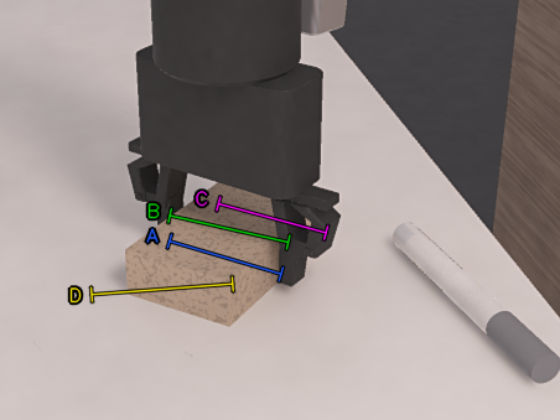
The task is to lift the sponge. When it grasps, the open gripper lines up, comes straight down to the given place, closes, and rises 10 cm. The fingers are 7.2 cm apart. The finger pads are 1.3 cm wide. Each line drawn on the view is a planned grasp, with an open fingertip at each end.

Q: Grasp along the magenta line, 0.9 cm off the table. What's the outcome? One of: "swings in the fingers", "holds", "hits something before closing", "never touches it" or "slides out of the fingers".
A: holds
